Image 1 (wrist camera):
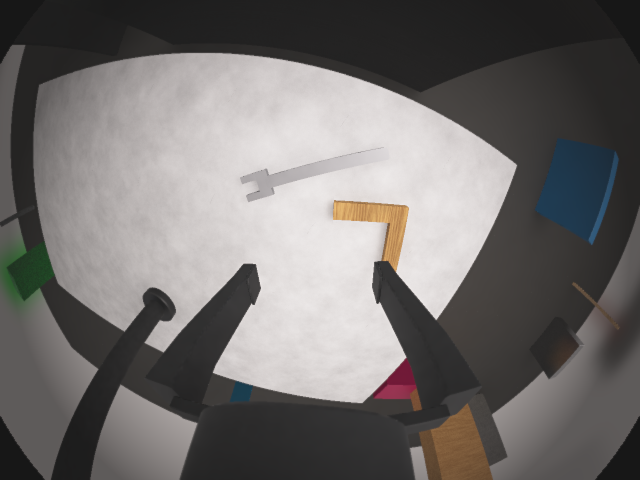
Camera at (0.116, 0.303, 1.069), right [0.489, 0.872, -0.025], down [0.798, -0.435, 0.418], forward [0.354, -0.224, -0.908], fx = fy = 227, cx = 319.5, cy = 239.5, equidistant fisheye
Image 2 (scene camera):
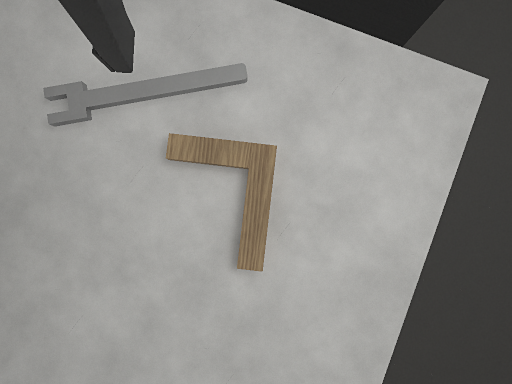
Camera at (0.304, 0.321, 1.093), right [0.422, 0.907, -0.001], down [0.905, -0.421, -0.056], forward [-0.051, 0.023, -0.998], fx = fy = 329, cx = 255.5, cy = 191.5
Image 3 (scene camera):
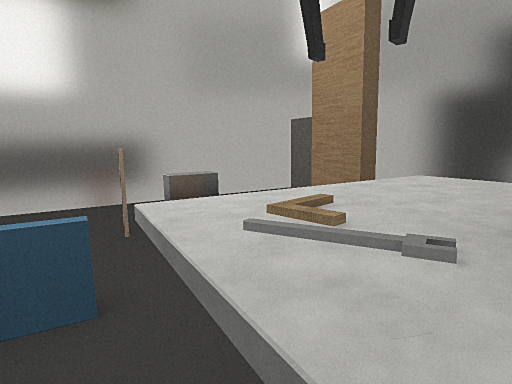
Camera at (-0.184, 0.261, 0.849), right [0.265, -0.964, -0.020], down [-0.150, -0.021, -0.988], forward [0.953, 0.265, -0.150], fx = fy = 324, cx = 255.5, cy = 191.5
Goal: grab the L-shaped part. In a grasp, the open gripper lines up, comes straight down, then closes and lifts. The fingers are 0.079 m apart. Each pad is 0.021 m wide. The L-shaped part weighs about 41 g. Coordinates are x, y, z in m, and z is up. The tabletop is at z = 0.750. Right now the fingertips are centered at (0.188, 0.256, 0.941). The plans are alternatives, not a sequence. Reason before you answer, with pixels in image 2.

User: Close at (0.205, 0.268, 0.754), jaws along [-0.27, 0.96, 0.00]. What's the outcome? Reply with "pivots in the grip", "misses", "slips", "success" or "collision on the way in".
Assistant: Open fingertips: (141, 170) and (199, 121)
Their height above the table: 0.004 m
Way in: clear.
The fingers overlap it by 0.009 m from their tips.
They meet a corner or a slope.
That's too steep for friction to hold.
Answer: slips

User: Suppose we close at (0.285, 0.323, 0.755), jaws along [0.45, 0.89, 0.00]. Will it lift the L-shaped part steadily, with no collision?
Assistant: Open fingertips: (212, 192) and (289, 194)
Their height above the table: 0.005 m
Way in: clear.
The fingers overlap it by 0.007 m from their tips.
Width at the pads: 0.027 m
Once gripped, the pads press on it head-on.
Weight: about 41 g
Center of mass: (238, 184), 0.024 m horizontally from the middle of where it's gripped
The pads can hold that.
Answer: Yes.
